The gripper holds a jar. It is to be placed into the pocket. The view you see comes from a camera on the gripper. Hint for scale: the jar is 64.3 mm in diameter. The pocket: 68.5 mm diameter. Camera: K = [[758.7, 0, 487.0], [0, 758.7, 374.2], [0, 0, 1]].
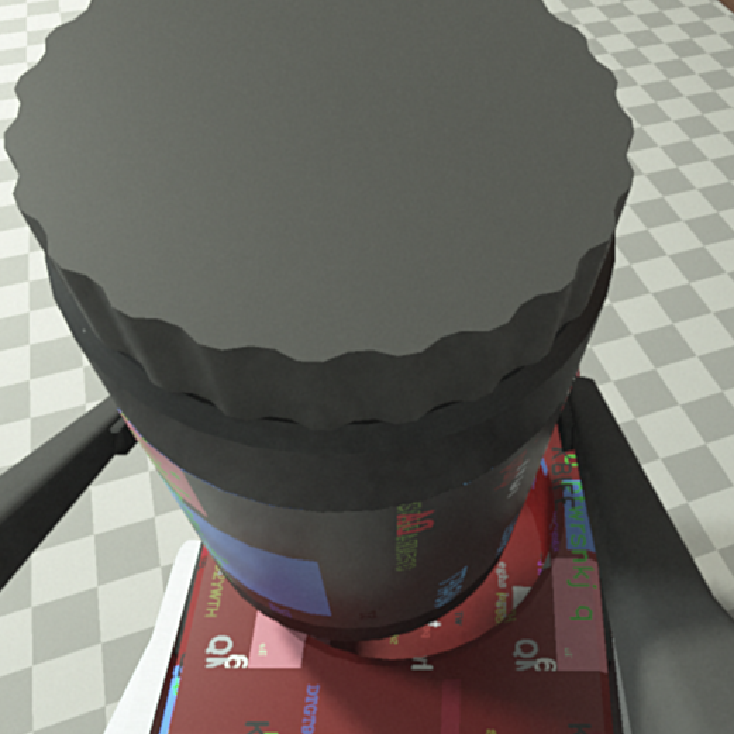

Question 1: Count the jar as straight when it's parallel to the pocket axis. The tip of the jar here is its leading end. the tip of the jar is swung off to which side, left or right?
left

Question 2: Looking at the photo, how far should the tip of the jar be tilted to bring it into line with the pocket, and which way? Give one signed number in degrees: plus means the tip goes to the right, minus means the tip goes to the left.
2.9°

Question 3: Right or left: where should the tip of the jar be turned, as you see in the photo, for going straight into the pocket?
right

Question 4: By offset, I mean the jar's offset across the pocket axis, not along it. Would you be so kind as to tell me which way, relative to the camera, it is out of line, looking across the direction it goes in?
Toward the camera

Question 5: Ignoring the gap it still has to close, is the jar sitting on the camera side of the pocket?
Yes

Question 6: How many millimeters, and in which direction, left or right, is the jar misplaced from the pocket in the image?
7.5 mm, left

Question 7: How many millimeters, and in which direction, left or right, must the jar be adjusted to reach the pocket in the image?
7.5 mm, right

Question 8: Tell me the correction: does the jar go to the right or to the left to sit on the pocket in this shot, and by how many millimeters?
To the right, 7.5 millimeters

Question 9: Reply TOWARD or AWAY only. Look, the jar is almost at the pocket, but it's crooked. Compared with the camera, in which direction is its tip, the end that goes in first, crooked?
AWAY

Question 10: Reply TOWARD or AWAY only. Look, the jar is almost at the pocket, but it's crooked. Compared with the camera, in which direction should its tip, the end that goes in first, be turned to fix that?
TOWARD
